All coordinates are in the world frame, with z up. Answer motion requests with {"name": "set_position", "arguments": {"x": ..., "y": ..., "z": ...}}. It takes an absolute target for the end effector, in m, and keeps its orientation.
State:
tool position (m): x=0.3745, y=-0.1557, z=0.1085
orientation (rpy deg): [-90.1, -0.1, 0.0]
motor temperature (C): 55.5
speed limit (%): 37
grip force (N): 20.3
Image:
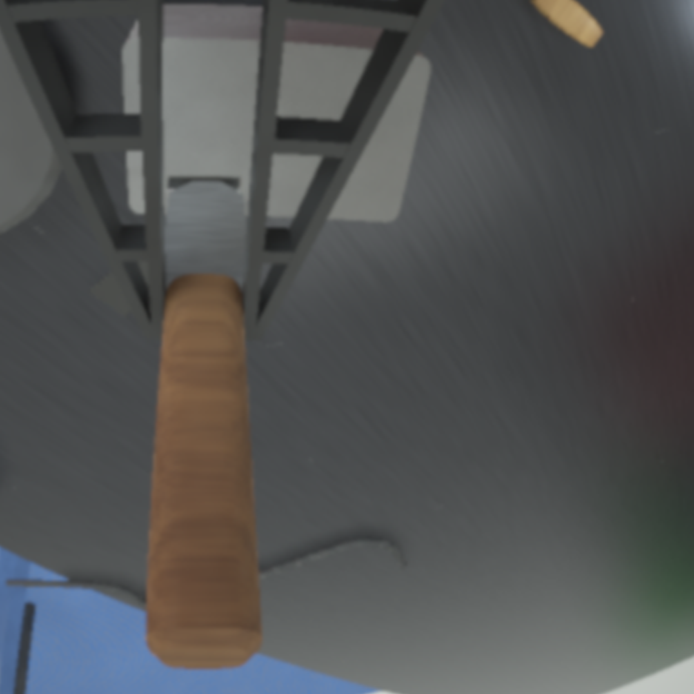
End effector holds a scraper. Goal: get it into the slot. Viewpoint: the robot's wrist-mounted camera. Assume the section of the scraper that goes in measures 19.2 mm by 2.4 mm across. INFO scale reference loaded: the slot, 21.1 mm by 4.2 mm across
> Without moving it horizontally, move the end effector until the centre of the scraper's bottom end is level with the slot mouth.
{"name": "set_position", "arguments": {"x": 0.3745, "y": -0.1557, "z": 0.0986}}
